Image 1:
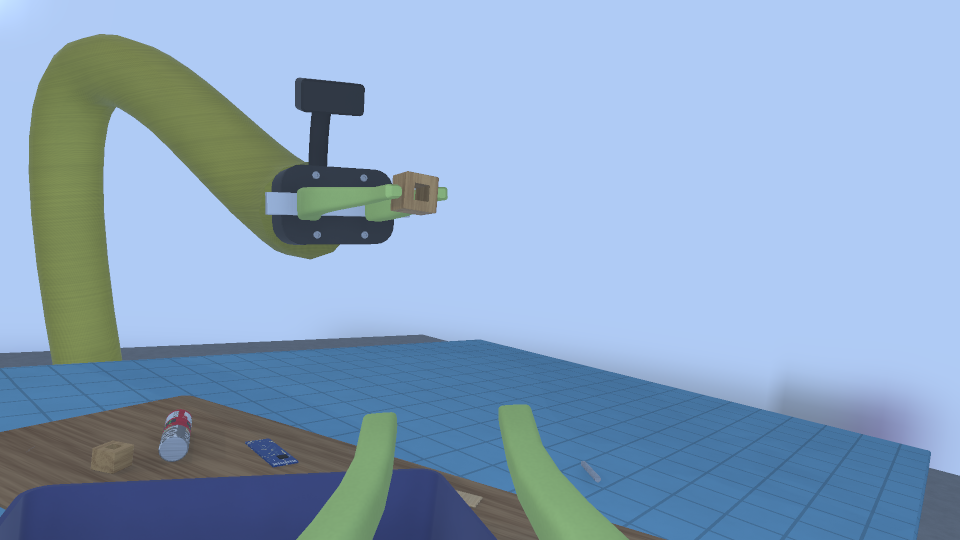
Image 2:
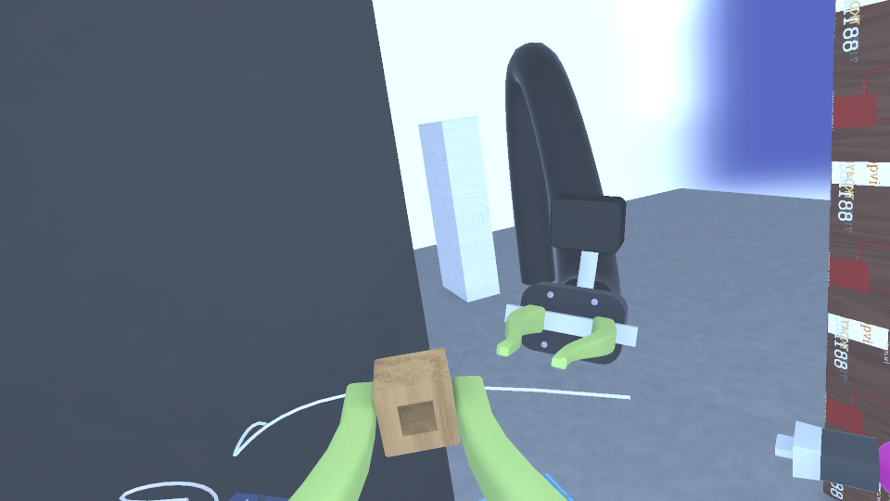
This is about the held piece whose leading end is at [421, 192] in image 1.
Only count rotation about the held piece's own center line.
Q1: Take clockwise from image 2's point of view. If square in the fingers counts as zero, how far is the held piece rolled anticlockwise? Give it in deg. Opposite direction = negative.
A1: 6.6
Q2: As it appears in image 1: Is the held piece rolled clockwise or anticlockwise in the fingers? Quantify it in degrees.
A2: 6.6 deg clockwise
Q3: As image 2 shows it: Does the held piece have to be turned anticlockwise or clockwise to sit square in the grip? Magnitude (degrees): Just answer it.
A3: 6.6 deg clockwise
